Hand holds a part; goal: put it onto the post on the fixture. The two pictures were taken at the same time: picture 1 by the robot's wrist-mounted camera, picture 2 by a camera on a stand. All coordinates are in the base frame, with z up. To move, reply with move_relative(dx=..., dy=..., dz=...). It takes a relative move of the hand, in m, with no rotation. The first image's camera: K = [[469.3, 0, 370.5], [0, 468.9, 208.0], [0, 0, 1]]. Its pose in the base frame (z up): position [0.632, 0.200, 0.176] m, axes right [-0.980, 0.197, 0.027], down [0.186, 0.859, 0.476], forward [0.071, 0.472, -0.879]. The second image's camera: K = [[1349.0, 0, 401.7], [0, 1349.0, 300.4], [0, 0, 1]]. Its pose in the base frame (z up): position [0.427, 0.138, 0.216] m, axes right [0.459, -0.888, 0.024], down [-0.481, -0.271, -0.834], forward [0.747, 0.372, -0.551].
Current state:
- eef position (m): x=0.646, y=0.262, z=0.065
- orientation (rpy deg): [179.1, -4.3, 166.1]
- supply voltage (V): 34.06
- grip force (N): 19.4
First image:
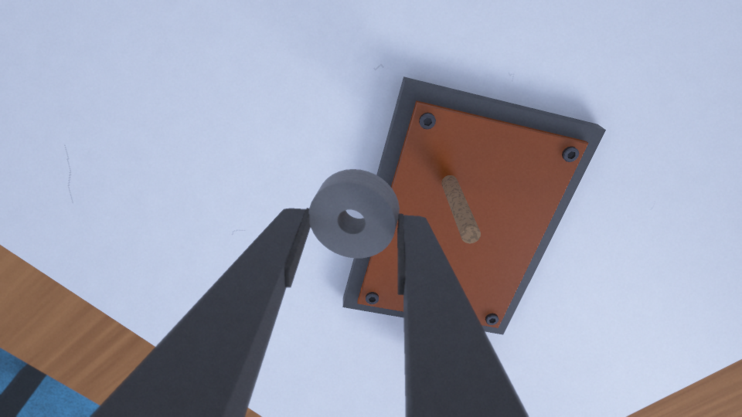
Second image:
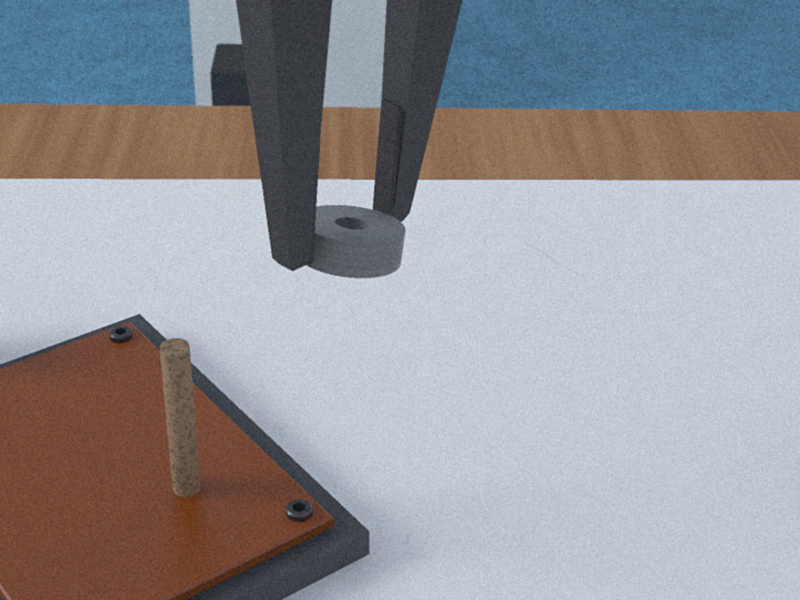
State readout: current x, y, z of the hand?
x=0.646, y=0.262, z=0.065

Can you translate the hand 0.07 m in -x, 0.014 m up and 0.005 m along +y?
move_relative(dx=-0.070, dy=0.005, dz=0.014)

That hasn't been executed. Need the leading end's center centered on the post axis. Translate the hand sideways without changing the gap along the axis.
move_relative(dx=-0.032, dy=0.024, dz=0.000)
